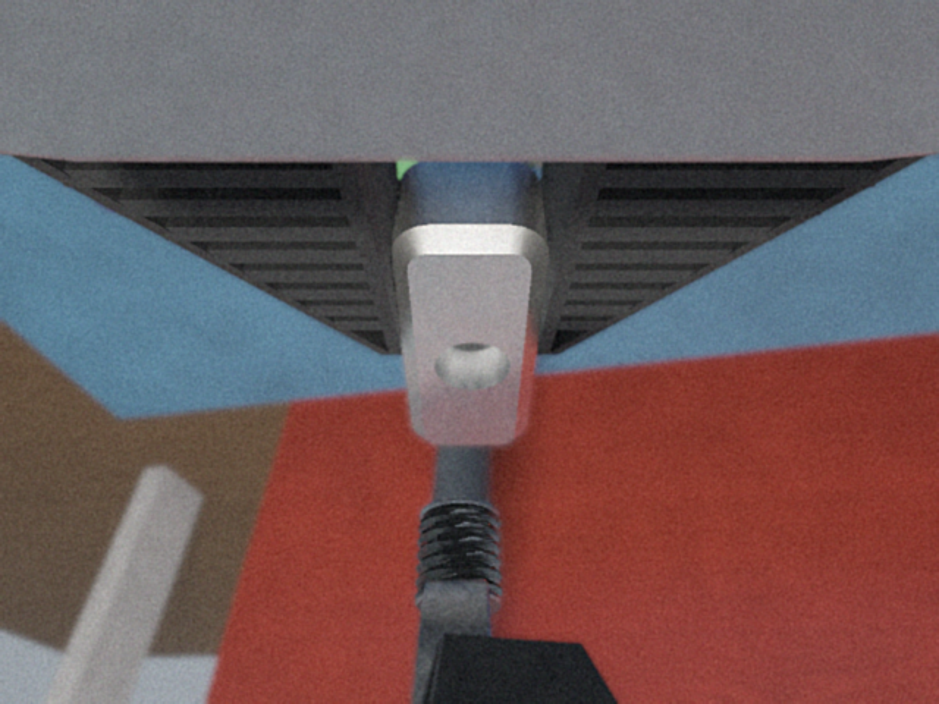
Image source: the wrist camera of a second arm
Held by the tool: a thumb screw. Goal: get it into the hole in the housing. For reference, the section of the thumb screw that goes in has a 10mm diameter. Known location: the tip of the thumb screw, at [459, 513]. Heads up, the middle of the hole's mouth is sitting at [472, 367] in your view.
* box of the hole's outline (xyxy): [434, 342, 510, 389]
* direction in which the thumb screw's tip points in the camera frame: [0.00, -0.77, 0.64]
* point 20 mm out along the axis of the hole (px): [473, 494]
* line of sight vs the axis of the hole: 52°
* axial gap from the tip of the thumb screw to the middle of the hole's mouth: 22.8 mm
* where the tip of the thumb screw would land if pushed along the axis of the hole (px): [461, 364]
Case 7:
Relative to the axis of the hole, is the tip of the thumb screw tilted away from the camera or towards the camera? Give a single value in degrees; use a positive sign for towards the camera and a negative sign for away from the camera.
0
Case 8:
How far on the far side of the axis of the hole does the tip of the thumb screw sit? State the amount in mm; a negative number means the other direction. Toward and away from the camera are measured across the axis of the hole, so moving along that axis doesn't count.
-0.6
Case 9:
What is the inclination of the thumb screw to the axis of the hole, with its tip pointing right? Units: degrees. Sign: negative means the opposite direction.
0
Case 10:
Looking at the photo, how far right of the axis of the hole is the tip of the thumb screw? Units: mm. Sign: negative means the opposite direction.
-1.6
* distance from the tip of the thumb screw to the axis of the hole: 1.7 mm
